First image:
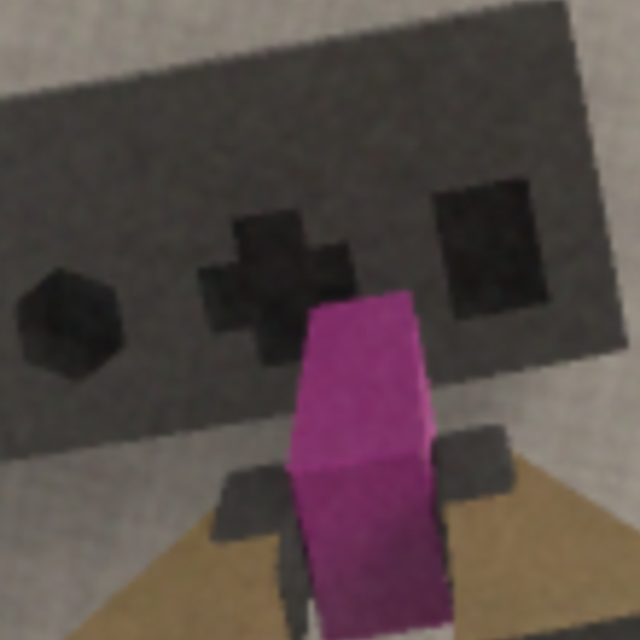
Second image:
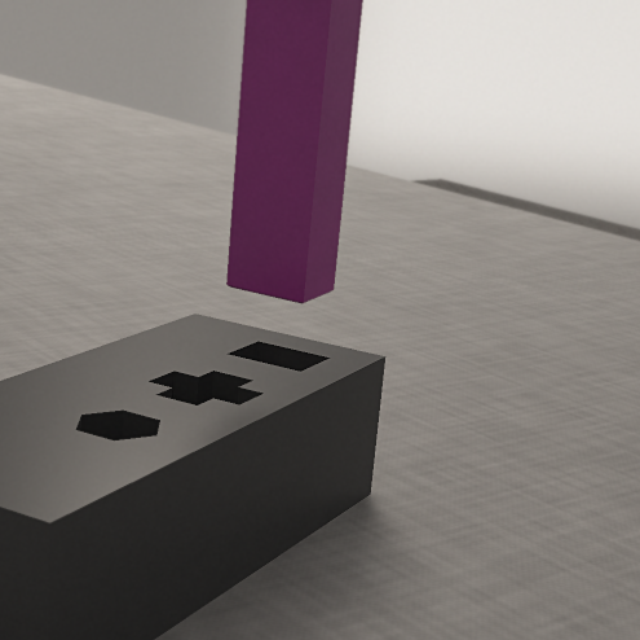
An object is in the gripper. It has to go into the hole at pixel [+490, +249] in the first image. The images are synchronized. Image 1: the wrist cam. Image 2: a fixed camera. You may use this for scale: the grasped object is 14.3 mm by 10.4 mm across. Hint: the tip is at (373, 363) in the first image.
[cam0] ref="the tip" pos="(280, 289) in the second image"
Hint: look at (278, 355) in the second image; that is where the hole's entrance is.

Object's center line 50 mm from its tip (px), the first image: (373, 490)
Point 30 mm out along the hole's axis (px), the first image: (512, 289)
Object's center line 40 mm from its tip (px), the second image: (302, 34)
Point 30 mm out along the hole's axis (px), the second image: (292, 187)
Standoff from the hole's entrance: 16 mm
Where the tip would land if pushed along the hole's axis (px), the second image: (272, 384)
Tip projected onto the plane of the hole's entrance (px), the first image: (371, 336)
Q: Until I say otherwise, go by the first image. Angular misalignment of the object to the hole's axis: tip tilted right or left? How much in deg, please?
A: Right, 0.8°
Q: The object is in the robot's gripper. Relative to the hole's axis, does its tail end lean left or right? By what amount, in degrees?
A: Left, 0.8°
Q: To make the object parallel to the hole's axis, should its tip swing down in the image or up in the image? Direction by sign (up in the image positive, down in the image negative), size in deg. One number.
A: -1.1
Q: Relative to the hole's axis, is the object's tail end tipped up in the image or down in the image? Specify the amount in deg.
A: Down, 1.1°
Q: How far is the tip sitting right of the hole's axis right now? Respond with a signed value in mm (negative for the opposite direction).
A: -14
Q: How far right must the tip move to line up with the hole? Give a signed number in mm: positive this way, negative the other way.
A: +14
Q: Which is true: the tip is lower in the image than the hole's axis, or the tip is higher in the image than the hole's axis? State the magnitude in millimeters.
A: Lower, 10 mm
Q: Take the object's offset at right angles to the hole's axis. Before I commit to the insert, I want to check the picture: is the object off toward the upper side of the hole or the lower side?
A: It's off toward the lower side in the picture.
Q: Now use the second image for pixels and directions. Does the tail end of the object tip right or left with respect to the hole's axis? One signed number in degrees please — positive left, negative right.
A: -0.3
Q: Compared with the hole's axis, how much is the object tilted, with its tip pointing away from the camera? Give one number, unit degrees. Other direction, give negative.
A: +1.3
